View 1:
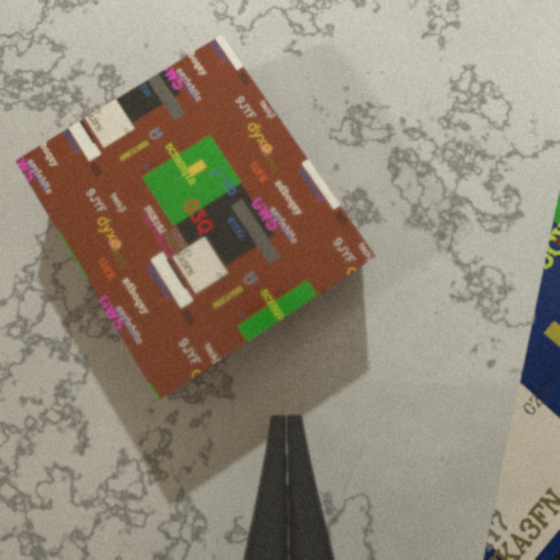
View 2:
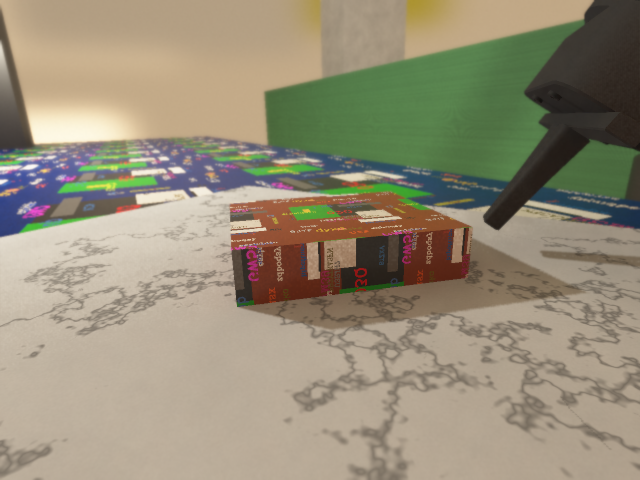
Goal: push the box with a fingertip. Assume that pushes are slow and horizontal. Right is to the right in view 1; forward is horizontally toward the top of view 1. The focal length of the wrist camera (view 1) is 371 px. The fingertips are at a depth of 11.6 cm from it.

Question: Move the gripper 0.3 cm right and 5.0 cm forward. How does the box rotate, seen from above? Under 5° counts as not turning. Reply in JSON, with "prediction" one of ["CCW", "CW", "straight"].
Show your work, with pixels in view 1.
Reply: The push goes from [286, 422] to [295, 264].
In view 1, it goes mostly up.
The center of mass is at [199, 216].
The push's line passes right of the center of mass.
Pushing up, right of the center of mass, turns it counterclockwise.
Answer: {"prediction": "CCW"}
